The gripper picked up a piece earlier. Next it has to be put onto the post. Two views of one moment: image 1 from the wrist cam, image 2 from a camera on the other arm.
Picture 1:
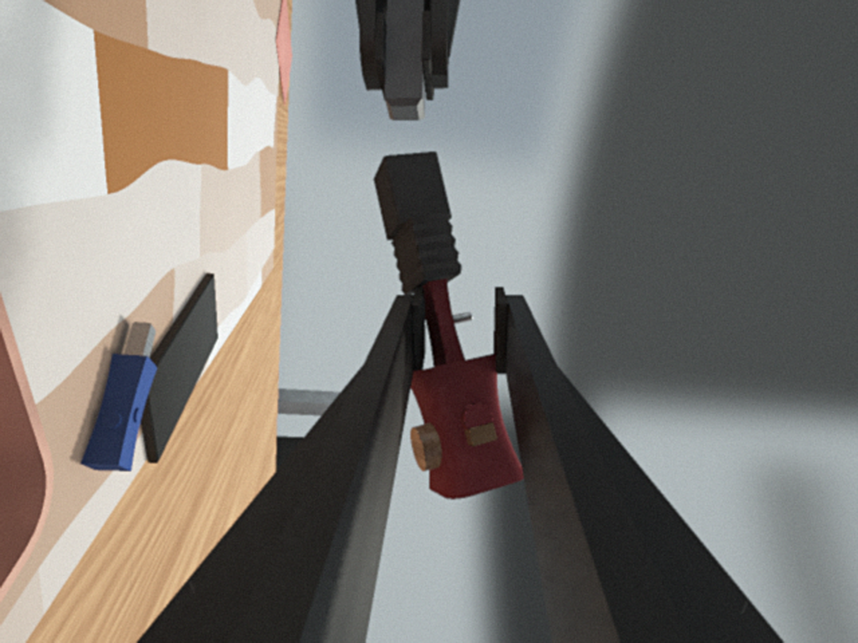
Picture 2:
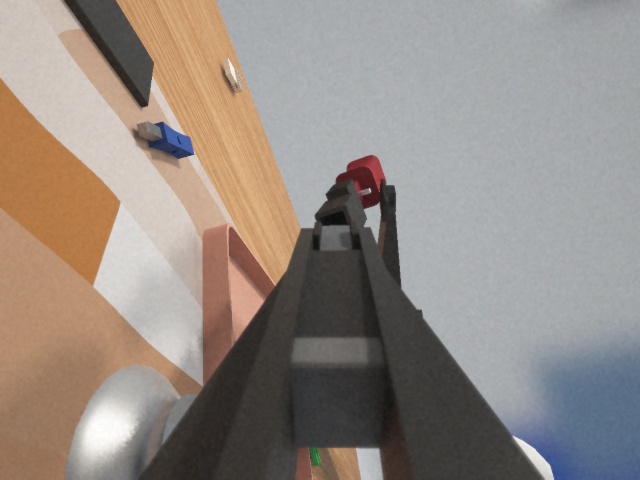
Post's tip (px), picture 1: [405, 113]
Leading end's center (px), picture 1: [404, 165]
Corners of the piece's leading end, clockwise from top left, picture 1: [383, 154], [437, 150], [422, 174], [372, 179]
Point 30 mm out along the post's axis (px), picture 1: [403, 221]
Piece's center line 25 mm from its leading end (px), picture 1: [424, 256]
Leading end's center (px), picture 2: [335, 225]
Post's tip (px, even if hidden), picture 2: [335, 237]
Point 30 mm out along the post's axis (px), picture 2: [335, 215]
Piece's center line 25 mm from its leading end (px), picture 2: [347, 206]
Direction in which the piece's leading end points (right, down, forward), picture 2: [-0.26, 0.39, -0.88]
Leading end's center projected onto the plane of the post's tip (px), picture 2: [335, 237]
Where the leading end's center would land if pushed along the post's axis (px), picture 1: [405, 113]
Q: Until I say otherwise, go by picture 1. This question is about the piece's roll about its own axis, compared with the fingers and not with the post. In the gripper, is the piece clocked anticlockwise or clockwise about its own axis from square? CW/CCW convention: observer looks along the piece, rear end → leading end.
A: Clockwise
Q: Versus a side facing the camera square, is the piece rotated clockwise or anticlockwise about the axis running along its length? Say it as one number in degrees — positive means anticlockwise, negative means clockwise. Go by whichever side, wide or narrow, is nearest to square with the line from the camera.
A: -20
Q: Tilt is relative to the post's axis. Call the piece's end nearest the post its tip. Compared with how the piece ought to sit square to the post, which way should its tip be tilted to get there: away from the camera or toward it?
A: Away from the camera
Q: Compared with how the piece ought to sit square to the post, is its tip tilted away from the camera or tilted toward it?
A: Toward it
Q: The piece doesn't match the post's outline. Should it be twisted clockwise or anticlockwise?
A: anticlockwise
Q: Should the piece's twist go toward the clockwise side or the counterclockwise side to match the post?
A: counterclockwise
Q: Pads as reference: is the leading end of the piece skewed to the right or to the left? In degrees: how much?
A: 13° left
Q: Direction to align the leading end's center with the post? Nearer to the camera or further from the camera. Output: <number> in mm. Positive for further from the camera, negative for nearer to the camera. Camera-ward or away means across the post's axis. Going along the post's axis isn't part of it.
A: 0.1
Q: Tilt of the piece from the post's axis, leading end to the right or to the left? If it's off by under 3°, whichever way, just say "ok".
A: Left
